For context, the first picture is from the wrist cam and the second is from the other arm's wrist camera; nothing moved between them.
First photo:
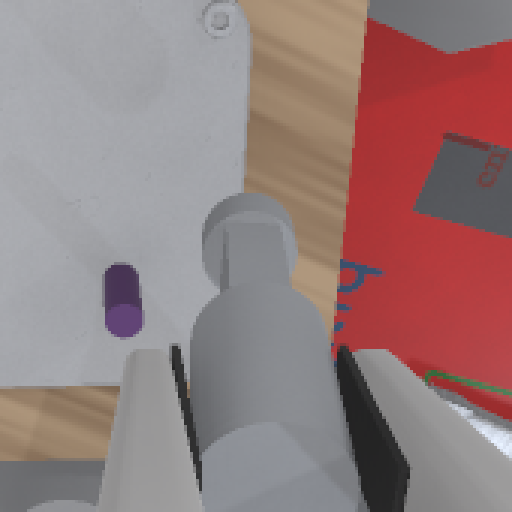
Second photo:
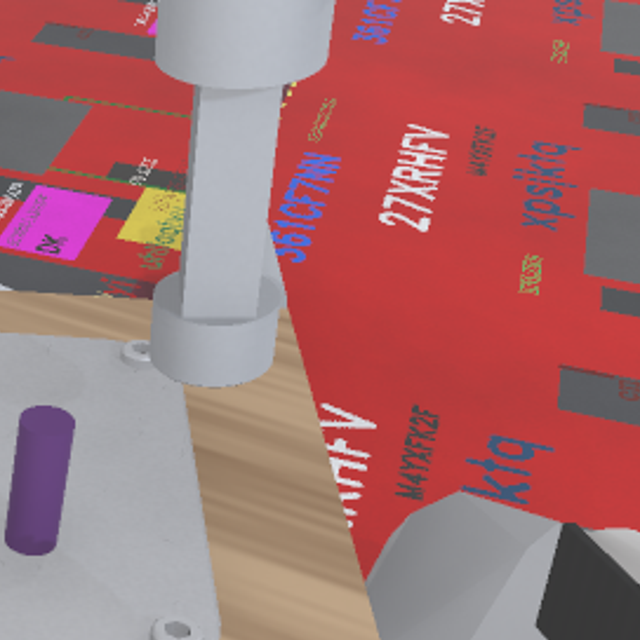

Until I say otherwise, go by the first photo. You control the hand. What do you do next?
Tilt the grasped cover's rear end 6° right, pivoting on its leading end. Move the grasped cover 22 mm left and 11 mm farther from the camera. Then slide it straight on.
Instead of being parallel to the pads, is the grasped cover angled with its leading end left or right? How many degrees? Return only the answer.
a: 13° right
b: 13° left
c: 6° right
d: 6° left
c
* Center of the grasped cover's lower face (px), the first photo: (247, 234)
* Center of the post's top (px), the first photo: (124, 321)
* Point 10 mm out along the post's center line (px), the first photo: (126, 350)
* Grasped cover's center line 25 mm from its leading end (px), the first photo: (254, 304)
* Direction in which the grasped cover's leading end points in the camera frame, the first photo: [0.10, -0.51, 0.85]
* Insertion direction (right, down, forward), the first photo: [0.00, -0.50, 0.86]
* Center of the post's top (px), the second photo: (47, 420)
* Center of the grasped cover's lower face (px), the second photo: (210, 357)
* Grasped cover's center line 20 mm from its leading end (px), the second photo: (225, 200)
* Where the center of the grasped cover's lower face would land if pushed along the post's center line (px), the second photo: (209, 363)
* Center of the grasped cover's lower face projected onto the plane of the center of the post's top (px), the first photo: (246, 232)
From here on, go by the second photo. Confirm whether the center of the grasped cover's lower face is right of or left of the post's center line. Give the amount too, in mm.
17 mm right
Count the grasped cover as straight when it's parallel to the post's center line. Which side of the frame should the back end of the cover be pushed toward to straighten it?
Right
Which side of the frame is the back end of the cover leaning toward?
Left
